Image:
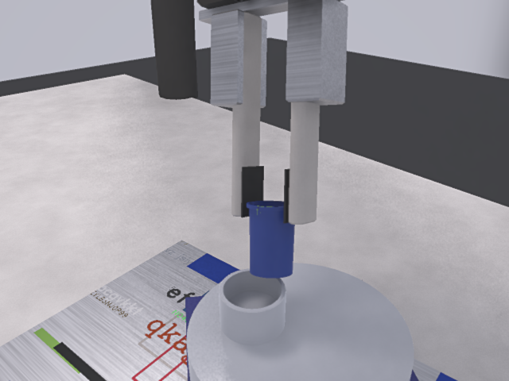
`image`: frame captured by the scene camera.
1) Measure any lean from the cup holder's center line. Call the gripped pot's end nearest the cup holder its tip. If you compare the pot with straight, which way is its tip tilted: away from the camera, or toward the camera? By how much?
Toward the camera, 22 degrees
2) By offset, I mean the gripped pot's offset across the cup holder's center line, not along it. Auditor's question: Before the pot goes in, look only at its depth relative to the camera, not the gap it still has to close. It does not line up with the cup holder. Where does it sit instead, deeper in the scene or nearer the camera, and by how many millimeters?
Deeper in the scene, 8.0 mm
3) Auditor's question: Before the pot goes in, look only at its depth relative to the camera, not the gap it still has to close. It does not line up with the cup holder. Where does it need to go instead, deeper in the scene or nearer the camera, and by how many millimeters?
Nearer the camera, 8.0 mm
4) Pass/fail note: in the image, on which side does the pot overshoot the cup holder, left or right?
Right
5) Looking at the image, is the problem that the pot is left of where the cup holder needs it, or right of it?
It's right of it.
